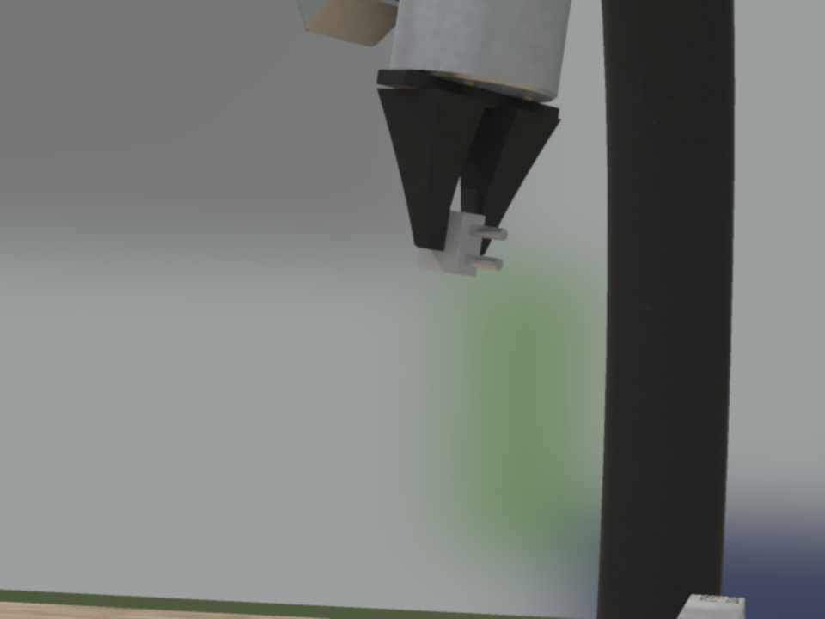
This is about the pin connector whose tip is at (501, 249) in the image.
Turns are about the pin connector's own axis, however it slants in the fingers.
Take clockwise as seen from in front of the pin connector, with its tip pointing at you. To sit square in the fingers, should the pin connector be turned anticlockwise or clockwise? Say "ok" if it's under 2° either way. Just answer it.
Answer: ok
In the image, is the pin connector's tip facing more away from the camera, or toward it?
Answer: toward
